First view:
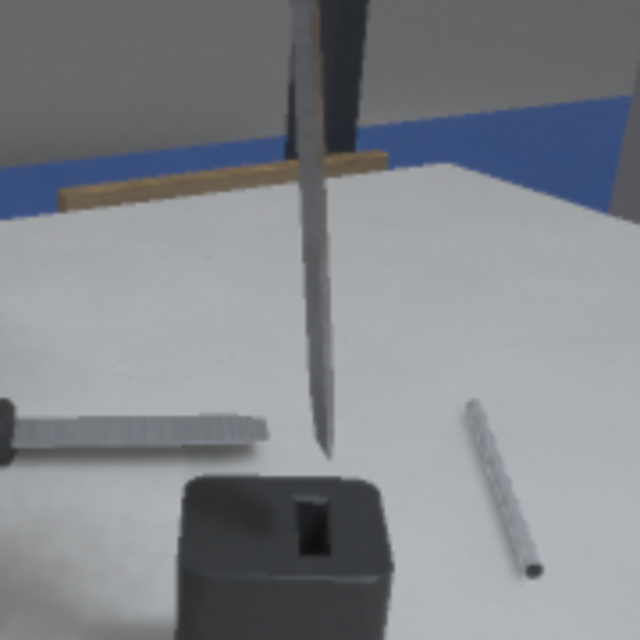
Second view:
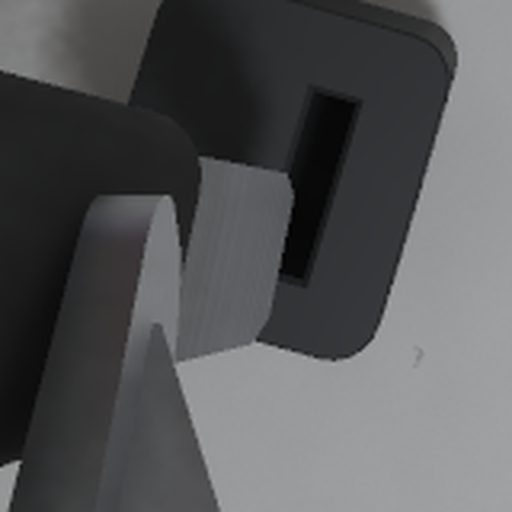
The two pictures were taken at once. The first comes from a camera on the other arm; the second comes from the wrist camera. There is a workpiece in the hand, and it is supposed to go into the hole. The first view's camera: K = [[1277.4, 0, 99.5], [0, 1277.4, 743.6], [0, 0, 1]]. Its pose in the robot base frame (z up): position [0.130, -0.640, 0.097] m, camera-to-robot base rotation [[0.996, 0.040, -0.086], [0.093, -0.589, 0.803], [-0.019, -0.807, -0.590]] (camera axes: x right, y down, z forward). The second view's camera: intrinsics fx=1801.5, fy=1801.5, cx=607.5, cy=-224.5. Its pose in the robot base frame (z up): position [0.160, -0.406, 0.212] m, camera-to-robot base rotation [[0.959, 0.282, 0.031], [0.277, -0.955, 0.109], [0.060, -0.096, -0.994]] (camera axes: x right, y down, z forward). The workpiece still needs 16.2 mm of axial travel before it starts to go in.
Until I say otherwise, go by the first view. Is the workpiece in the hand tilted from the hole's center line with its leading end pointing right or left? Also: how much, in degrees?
Right, 7 degrees
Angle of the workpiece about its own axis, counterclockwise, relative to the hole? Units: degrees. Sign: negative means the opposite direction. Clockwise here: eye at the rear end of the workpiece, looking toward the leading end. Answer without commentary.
6
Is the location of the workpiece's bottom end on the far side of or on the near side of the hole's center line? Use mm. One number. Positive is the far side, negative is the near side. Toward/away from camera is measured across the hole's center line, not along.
-5.5
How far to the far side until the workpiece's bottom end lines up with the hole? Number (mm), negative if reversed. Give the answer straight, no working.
5.5
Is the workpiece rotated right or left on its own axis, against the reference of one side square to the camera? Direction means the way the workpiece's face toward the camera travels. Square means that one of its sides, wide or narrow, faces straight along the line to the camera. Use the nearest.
Right
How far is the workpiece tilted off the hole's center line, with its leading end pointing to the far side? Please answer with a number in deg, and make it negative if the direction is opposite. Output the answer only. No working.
-7
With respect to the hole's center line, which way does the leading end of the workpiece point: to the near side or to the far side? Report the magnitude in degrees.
Near side, 7 degrees
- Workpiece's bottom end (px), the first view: (323,449)
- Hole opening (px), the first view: (313,525)
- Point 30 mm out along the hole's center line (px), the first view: (328,352)
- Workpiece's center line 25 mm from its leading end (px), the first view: (316,287)
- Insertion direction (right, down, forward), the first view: [0.02, 0.81, 0.59]
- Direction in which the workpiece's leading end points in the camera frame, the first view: [0.13, 0.88, 0.47]
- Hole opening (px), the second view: (308,185)
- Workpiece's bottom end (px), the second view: (278,256)
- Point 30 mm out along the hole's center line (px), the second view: (276,224)
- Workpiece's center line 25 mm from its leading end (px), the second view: (226,258)
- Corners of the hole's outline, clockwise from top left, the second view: (313,91), (356,103), (302,281), (259,268)
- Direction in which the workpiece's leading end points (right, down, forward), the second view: [0.02, 0.25, 0.97]
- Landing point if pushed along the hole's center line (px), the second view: (295,232)
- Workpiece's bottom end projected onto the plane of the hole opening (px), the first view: (315,540)
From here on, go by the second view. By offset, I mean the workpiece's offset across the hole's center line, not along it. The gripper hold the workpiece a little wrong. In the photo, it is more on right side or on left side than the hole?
Left side
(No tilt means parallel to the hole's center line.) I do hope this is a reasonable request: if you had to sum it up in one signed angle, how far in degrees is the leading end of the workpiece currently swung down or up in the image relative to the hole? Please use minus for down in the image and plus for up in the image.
-9°
